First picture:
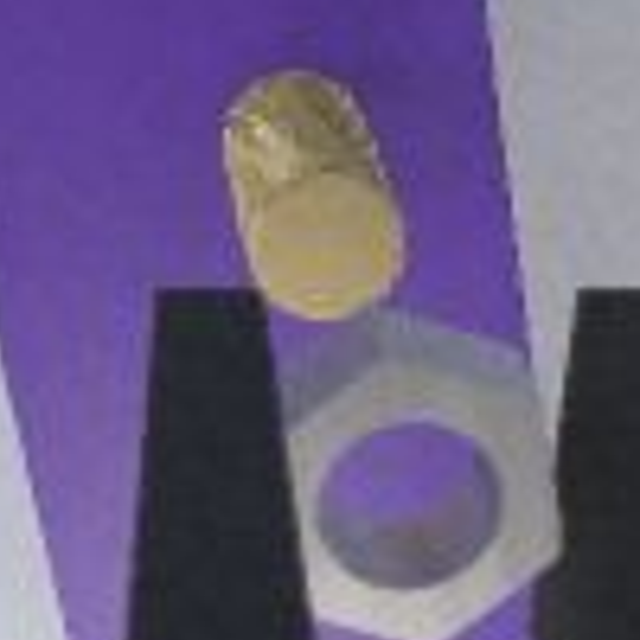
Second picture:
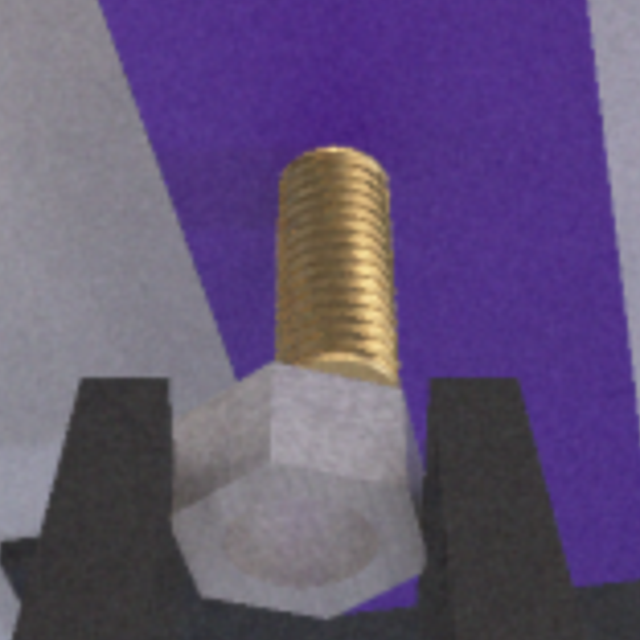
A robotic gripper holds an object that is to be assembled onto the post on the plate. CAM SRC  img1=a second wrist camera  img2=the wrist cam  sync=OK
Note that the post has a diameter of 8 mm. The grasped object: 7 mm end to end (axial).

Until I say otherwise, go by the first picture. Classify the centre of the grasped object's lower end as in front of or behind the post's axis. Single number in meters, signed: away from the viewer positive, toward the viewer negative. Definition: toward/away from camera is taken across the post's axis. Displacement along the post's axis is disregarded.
0.0070
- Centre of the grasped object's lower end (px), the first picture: [389, 444]
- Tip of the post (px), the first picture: [327, 248]
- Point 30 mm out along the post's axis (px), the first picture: [413, 519]
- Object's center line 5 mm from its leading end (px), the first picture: [403, 490]
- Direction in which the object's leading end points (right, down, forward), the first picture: [0.00, -0.44, 0.90]
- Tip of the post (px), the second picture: [337, 397]
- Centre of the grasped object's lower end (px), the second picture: [300, 441]
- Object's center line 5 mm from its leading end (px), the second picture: [300, 516]
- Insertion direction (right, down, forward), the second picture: [0.00, -0.68, 0.74]
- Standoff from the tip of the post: 0.0086 m
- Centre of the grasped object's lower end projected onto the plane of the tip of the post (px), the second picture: [300, 326]
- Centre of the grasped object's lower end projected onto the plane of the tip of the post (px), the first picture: [367, 373]
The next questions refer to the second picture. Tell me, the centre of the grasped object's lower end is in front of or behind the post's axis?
In front
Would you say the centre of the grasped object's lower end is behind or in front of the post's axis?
In front
